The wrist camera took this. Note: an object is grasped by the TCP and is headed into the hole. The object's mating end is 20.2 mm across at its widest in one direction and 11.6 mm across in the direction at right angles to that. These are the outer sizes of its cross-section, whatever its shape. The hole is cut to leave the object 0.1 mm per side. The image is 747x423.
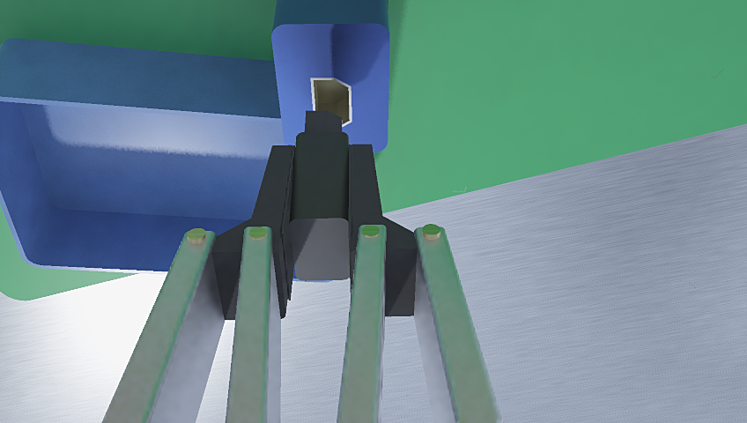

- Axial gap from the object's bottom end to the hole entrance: 14.5 mm
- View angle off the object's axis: 39 degrees
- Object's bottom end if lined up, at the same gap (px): [331, 130]
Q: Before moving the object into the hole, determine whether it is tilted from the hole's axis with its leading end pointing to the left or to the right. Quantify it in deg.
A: 0 degrees
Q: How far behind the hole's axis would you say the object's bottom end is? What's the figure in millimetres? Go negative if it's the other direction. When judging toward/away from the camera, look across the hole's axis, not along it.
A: 1.5
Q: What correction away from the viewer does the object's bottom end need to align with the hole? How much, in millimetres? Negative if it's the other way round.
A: -1.5
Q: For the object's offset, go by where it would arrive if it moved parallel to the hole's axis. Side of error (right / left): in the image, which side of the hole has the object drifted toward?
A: Left
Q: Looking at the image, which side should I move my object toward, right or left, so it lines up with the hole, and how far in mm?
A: Right, 2.0 mm
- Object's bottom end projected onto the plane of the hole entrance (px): [326, 107]
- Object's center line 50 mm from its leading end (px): [321, 245]
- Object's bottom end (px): [325, 134]
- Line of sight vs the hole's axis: 37 degrees
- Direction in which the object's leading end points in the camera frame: [-0.04, -0.72, 0.69]
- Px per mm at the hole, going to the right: 2.9
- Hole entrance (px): [332, 104]
